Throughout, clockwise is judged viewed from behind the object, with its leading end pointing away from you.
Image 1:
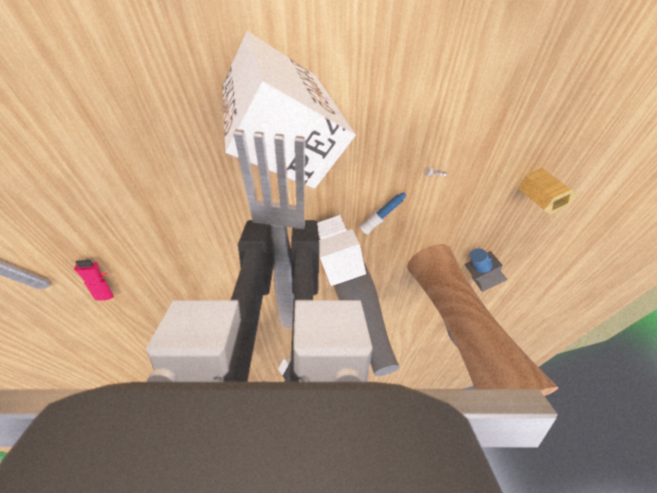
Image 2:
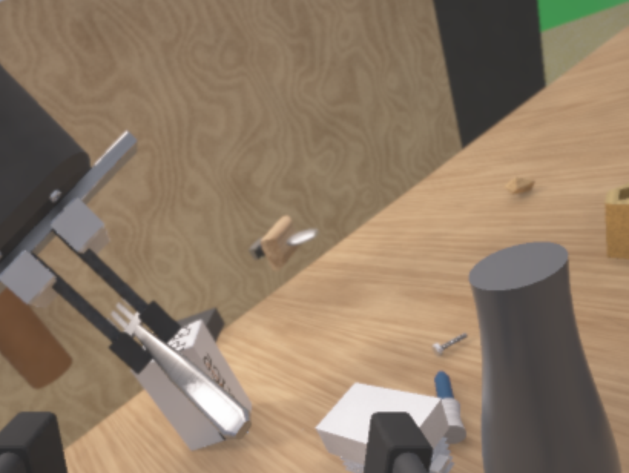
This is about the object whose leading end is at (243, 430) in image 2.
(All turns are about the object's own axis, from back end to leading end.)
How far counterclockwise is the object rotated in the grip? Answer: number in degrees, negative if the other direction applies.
-10

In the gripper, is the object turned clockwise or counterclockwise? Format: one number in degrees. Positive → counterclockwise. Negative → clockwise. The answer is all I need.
-10

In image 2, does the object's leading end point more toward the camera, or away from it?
toward
